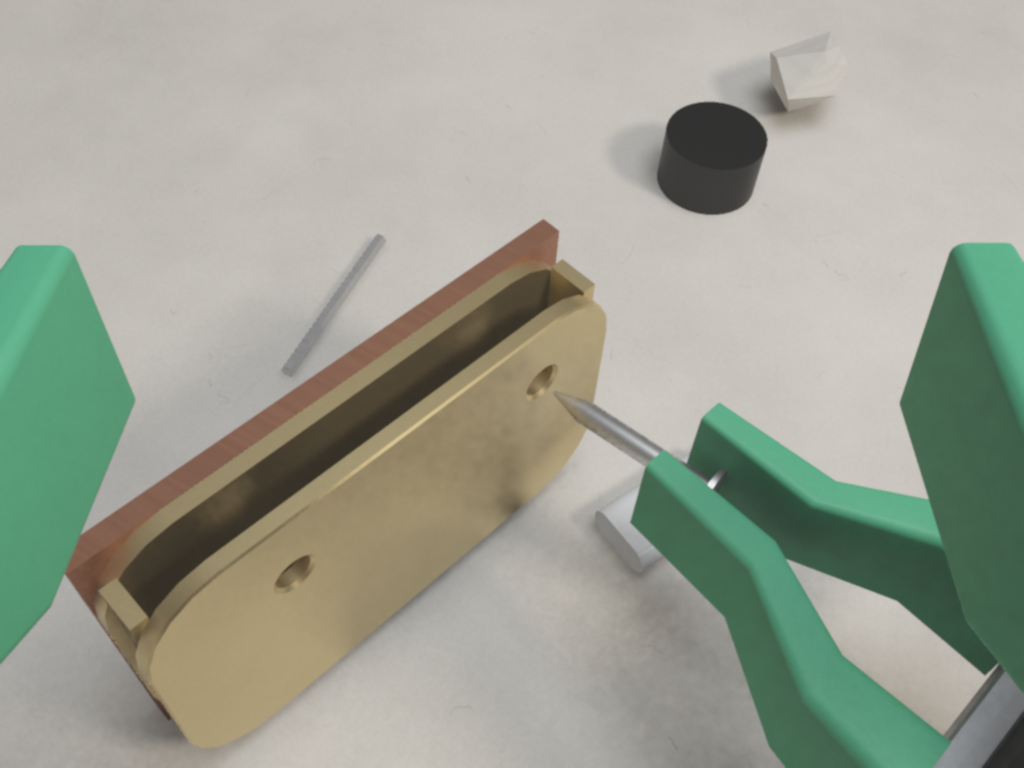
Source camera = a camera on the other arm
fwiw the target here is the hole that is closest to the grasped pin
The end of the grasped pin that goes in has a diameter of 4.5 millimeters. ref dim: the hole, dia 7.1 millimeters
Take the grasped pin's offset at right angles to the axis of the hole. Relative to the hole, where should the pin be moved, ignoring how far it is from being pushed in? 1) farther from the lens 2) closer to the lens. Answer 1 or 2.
1
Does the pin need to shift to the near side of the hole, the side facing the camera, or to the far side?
far
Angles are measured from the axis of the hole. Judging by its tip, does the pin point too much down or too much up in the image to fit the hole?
down
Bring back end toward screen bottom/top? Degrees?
Toward screen bottom, 7°
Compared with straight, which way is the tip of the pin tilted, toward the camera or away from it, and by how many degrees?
Toward the camera, 5°
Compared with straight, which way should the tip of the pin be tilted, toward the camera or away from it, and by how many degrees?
Away from the camera, 5°
